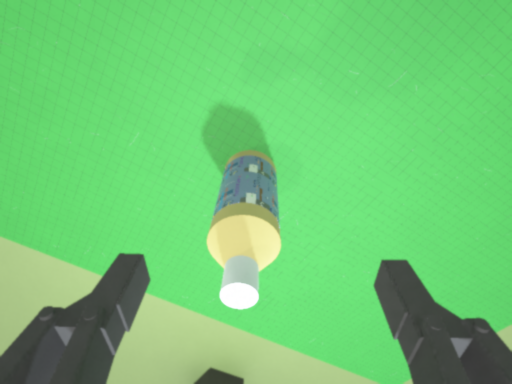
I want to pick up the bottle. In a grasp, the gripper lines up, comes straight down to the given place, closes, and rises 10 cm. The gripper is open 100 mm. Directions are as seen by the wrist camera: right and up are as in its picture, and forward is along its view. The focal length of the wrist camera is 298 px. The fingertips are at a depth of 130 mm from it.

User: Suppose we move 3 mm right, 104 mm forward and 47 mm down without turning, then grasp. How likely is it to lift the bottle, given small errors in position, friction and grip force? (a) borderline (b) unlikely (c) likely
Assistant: a
